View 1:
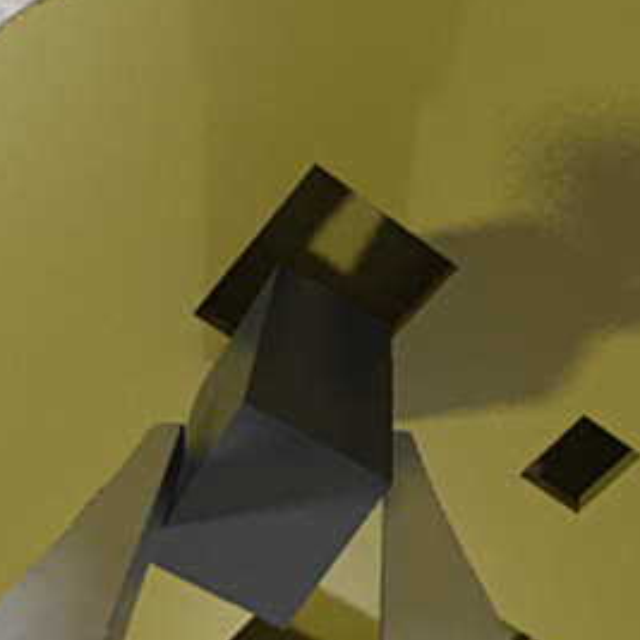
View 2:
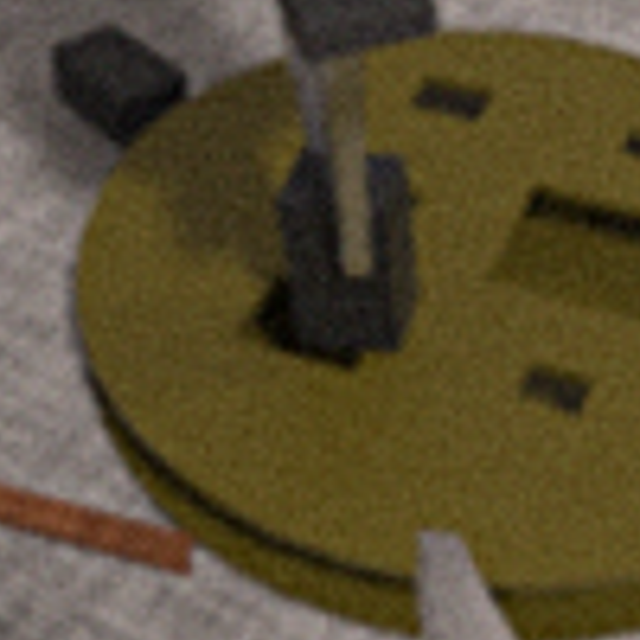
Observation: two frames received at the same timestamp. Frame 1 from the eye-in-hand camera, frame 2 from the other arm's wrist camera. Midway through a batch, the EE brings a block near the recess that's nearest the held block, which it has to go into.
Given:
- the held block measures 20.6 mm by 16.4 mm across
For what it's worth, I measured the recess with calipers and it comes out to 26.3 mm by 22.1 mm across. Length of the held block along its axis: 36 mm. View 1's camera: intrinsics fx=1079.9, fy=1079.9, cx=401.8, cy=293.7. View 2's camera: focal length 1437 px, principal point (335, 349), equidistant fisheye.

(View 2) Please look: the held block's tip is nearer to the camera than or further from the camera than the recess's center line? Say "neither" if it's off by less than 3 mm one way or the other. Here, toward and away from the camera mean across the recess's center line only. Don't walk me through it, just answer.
neither
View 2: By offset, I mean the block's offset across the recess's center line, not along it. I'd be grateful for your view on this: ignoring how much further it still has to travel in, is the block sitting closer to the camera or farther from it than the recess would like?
closer
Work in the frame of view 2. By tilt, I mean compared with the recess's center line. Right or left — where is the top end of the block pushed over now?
It is pushed over to the left.
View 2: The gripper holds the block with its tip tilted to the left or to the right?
The tip is tilted to the right.
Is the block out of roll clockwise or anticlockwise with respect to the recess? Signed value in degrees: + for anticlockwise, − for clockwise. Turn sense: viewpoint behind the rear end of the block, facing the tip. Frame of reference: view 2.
+6
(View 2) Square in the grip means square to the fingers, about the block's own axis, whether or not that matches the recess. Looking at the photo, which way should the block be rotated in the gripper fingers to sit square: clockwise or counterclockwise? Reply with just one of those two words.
counterclockwise
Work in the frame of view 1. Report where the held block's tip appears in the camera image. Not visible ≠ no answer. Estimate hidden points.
(294, 357)
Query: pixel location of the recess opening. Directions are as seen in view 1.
(324, 290)
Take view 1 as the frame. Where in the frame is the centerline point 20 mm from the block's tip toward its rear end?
(280, 436)
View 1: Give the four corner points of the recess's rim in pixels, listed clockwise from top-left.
(315, 162), (459, 267), (331, 403), (192, 313)
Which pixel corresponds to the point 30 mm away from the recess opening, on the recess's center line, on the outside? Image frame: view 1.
(304, 434)
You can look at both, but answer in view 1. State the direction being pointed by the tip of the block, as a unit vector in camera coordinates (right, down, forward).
[-0.01, -0.38, 0.92]
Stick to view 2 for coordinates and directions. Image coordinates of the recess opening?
(313, 320)
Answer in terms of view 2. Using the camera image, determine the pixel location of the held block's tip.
(360, 319)
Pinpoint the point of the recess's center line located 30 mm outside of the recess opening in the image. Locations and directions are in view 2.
(311, 204)
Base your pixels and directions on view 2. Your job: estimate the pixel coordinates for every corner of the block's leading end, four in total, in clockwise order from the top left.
(323, 286), (420, 297), (400, 354), (300, 341)
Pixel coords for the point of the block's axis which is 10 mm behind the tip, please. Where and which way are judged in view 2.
(355, 282)
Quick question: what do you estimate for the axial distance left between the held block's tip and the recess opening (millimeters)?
1.6
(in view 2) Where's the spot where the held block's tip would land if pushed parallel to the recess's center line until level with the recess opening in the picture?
(360, 325)
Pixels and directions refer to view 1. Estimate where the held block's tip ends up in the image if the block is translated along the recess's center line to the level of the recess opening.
(295, 350)
